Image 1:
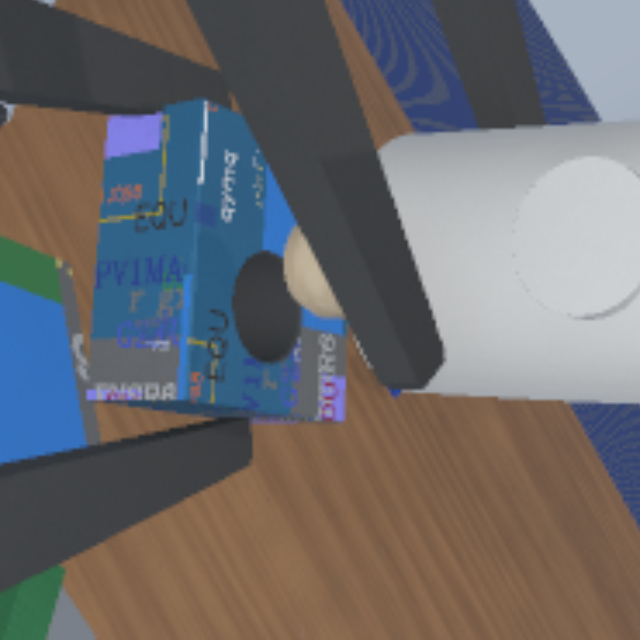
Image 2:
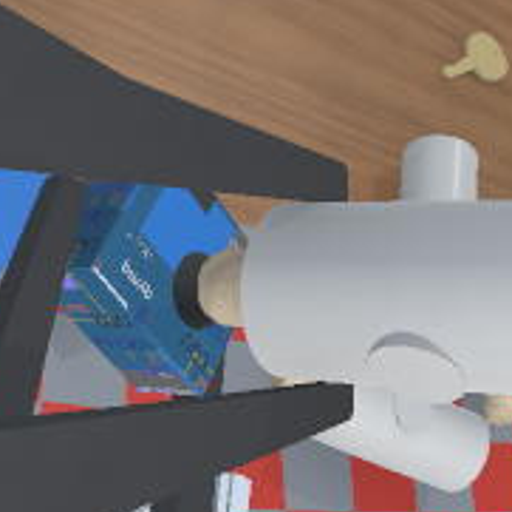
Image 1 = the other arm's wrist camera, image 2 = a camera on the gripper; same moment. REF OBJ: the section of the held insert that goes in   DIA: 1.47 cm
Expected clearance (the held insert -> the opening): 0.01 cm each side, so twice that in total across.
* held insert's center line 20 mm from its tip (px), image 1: (439, 263)
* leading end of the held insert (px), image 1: (311, 262)

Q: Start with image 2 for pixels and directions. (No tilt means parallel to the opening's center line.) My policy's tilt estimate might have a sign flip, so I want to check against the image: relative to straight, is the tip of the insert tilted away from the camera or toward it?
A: The tip is tilted toward the camera.

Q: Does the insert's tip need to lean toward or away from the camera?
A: It needs to lean away from the camera.

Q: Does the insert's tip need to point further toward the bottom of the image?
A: Yes

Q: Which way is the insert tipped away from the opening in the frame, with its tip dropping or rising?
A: rising
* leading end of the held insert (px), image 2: (215, 286)
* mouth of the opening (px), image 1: (268, 307)
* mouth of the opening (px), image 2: (198, 290)
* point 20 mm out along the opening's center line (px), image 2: (278, 289)
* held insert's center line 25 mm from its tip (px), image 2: (328, 291)
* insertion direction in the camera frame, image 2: [-0.89, 0.08, 0.45]
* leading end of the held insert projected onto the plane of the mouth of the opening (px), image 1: (256, 268)
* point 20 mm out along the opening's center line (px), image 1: (389, 298)

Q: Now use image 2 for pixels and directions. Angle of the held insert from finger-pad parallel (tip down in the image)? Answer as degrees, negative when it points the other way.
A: -3

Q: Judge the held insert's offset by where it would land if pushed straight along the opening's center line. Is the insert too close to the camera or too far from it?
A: Too close
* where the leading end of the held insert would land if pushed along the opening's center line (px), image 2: (179, 287)
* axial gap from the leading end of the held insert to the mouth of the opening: 9.4 mm

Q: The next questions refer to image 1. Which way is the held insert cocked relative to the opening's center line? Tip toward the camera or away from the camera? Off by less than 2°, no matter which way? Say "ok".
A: ok
